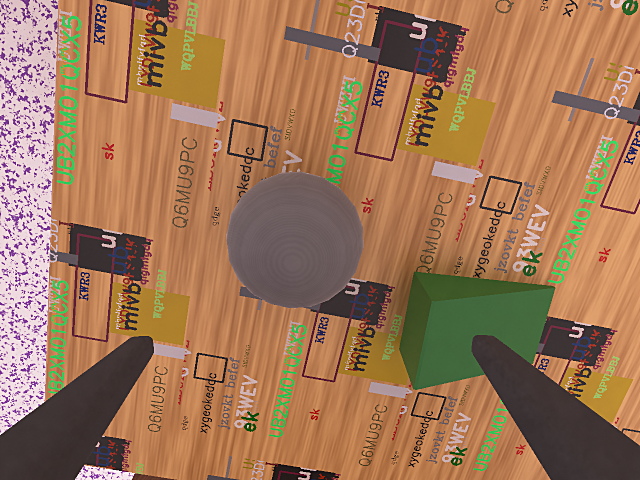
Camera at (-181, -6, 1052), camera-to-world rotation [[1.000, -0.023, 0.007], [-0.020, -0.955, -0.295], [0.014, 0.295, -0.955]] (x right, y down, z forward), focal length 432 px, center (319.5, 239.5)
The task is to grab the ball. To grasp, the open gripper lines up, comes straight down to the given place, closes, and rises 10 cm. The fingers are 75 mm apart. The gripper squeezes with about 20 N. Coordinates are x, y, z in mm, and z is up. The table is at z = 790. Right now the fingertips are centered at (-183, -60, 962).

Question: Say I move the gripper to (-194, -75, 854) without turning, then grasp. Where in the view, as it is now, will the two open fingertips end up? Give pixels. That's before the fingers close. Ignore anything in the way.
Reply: (212, 255) and (367, 255)

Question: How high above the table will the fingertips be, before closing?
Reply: 64 mm

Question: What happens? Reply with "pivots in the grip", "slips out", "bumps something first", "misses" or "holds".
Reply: slips out

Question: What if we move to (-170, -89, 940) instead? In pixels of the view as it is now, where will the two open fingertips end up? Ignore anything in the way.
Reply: (232, 392) and (478, 391)

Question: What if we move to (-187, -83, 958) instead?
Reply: (152, 415) and (440, 413)
